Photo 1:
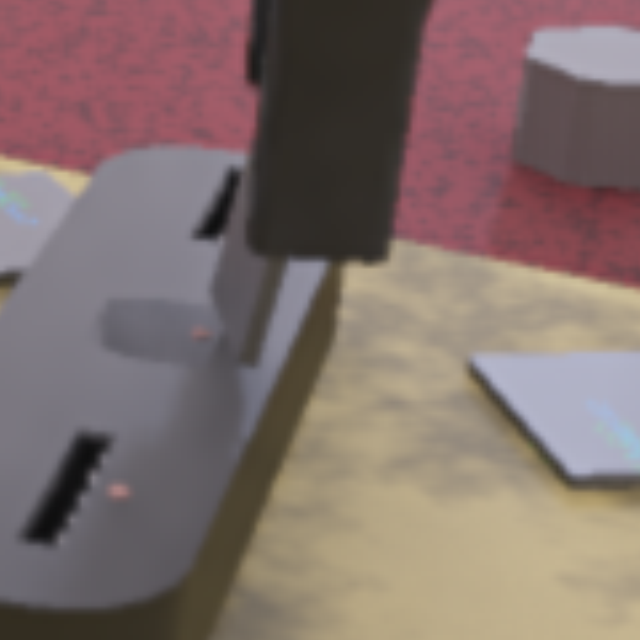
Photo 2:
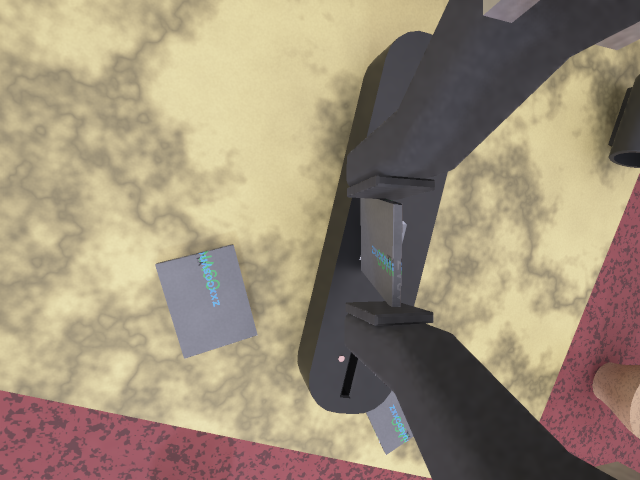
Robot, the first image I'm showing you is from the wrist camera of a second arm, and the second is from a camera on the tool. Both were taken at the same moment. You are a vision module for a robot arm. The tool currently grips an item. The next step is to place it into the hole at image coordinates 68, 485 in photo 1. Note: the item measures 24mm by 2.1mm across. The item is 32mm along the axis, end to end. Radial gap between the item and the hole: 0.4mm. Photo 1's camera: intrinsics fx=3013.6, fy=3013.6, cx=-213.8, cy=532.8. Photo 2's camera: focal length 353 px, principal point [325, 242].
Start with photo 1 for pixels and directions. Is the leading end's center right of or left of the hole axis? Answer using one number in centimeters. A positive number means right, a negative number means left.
1.44
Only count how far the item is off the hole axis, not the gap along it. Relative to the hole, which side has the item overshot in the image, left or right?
Right
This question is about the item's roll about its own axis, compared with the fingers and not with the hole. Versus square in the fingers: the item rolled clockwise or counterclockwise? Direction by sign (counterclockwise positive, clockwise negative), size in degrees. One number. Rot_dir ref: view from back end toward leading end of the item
4.1
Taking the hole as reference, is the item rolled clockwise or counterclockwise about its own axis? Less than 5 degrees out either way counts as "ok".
Counterclockwise
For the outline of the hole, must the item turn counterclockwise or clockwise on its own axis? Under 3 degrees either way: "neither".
Clockwise
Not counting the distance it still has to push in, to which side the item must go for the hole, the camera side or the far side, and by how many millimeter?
To the camera side, 38.6 mm.
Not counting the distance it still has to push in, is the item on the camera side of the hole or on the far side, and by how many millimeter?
On the far side, 38.6 mm.
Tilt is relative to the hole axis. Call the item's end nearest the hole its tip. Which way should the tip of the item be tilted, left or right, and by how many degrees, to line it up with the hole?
Right, 9.1 degrees
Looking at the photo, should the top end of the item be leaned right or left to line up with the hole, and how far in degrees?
Left, 9.1°
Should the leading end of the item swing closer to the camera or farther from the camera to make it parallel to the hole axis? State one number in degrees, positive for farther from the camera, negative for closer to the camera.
6.3
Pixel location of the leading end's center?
[232, 329]
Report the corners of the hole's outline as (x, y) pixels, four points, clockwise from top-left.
[83, 431], [111, 436], [52, 544], [22, 538]
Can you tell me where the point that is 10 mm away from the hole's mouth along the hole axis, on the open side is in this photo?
[77, 388]
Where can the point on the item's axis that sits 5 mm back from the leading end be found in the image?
[244, 285]
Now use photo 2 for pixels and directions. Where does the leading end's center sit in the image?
[363, 232]
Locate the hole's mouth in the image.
[415, 112]
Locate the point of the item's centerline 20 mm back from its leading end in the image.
[382, 246]
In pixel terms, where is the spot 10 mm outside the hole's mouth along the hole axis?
[433, 104]
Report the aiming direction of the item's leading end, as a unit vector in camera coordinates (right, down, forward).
[-0.12, -0.21, 0.97]
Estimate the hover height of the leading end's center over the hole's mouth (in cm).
0.13
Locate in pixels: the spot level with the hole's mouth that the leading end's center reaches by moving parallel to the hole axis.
[362, 232]
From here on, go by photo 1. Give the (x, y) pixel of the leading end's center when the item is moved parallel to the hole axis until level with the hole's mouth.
[230, 341]
